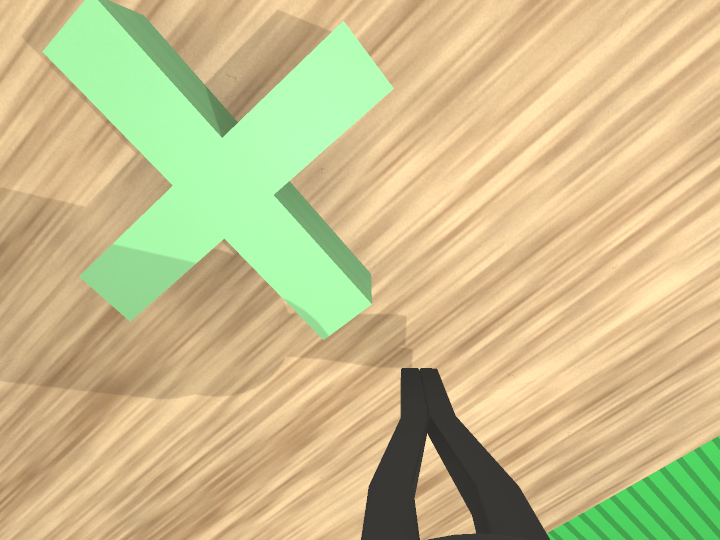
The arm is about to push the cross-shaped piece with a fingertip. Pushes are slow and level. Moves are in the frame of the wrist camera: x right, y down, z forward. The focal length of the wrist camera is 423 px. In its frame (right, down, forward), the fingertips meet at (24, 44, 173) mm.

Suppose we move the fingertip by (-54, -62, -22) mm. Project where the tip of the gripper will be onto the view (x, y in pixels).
(274, 220)

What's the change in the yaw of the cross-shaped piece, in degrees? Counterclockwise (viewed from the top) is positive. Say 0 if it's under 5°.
0
